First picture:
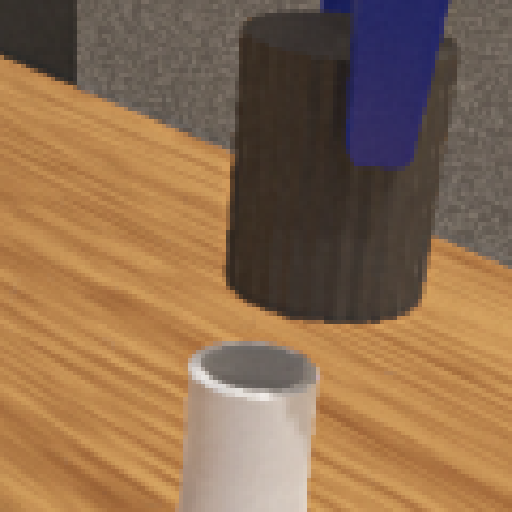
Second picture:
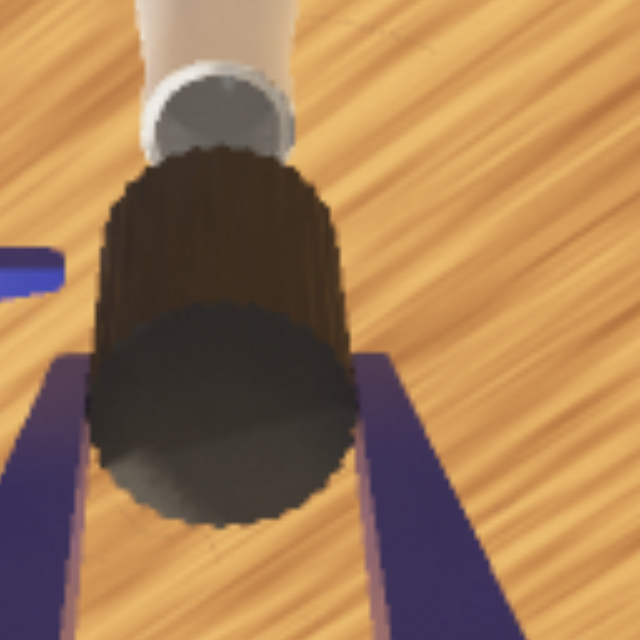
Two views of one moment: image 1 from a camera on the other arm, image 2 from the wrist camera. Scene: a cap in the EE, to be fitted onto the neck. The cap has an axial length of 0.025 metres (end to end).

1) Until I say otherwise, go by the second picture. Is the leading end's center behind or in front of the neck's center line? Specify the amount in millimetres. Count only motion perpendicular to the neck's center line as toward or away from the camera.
6.6 mm behind

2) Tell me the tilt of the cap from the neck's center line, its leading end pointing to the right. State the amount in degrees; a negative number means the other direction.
0
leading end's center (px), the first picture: (323, 284)
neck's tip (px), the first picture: (253, 366)
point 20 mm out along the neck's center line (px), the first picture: (268, 182)
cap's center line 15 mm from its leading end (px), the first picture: (339, 139)
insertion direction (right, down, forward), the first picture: [-0.09, 0.84, 0.54]
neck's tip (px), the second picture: (218, 132)
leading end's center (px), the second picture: (219, 251)
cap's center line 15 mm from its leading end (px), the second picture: (220, 346)
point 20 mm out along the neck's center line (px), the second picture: (220, 245)
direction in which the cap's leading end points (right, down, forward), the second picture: [0.00, -0.42, 0.91]
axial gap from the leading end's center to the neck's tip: 9.7 mm
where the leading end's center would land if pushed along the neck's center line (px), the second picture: (218, 197)
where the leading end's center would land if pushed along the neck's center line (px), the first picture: (314, 369)

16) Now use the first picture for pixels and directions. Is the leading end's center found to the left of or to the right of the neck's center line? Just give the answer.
right
